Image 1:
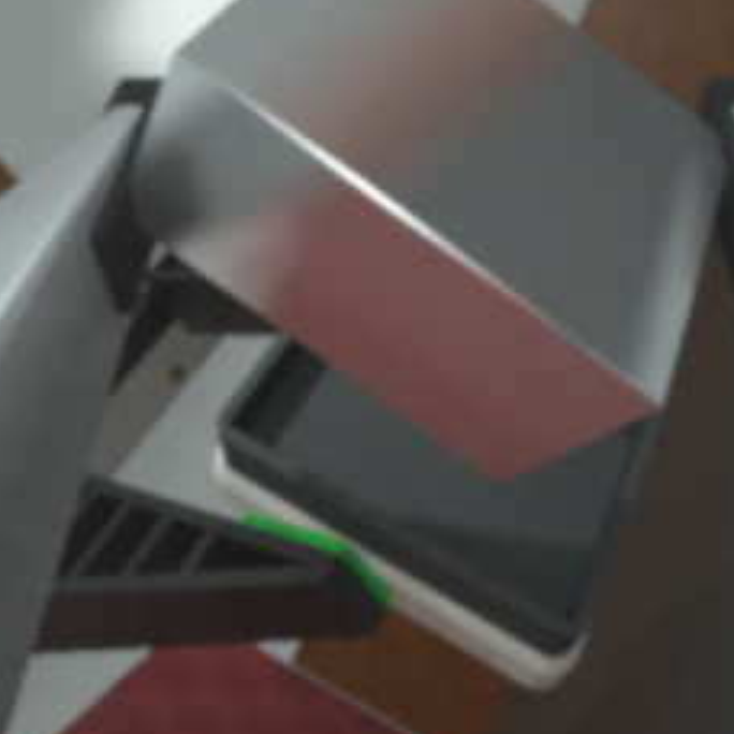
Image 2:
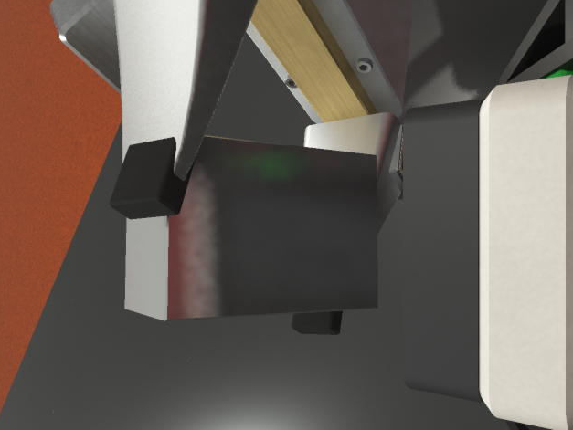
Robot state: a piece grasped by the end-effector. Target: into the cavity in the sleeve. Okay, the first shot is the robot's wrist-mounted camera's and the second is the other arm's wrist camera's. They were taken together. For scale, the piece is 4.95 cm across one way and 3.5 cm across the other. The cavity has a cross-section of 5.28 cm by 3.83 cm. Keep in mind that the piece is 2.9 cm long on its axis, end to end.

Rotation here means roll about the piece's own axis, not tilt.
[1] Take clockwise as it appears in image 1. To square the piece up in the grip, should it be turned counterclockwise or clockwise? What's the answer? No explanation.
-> counterclockwise
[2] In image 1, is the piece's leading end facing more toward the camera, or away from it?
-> away
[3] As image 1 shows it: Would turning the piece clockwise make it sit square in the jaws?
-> no
